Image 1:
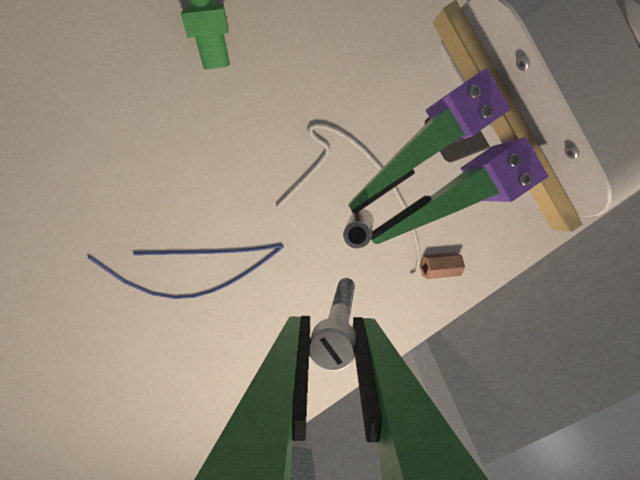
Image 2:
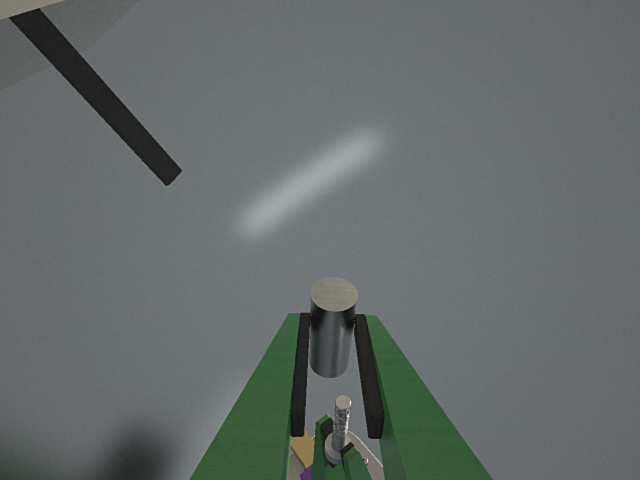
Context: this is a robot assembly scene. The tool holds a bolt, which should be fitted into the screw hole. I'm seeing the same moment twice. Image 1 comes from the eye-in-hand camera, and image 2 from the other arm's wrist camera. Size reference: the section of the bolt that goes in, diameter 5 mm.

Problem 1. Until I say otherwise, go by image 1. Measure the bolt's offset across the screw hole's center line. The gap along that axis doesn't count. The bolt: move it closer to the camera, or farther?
Closer
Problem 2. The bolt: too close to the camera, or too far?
Too far
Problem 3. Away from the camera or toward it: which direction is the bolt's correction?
Toward the camera.
